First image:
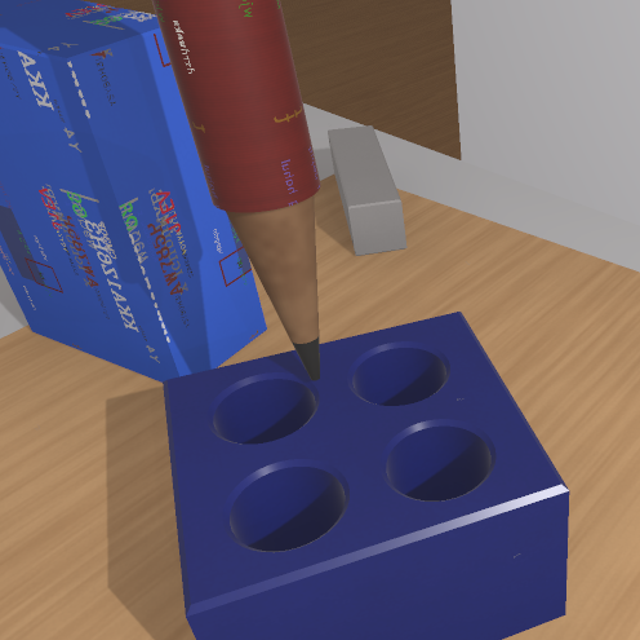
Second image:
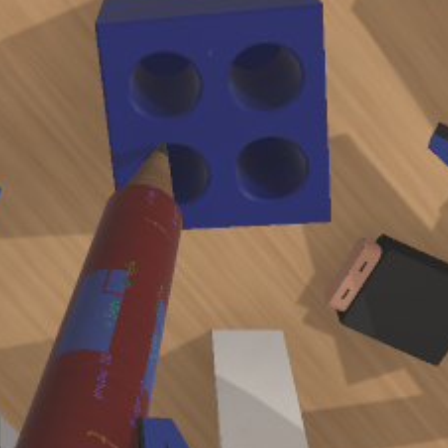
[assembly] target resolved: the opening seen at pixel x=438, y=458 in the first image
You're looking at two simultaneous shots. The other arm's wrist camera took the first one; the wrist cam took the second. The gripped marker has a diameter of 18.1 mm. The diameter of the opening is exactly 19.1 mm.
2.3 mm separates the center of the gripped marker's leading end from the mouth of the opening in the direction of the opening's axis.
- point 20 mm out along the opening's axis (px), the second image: (274, 105)
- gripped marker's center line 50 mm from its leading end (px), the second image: (135, 246)
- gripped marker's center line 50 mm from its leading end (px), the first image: (251, 128)
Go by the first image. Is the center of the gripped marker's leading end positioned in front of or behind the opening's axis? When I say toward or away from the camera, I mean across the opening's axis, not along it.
behind
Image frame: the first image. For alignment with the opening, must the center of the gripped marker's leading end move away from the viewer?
no
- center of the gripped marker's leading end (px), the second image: (162, 145)
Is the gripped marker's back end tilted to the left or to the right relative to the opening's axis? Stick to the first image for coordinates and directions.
left
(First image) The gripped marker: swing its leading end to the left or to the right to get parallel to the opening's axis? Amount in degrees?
left, 2°
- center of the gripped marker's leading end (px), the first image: (315, 378)
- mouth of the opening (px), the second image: (264, 78)
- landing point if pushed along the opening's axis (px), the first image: (317, 386)
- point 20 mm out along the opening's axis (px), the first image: (429, 373)
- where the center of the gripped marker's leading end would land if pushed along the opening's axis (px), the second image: (162, 142)
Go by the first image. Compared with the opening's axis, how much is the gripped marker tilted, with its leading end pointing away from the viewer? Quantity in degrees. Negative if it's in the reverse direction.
-6
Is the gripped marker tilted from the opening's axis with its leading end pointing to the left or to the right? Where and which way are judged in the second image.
right
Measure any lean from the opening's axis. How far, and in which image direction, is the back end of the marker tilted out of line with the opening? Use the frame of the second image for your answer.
7° to the left
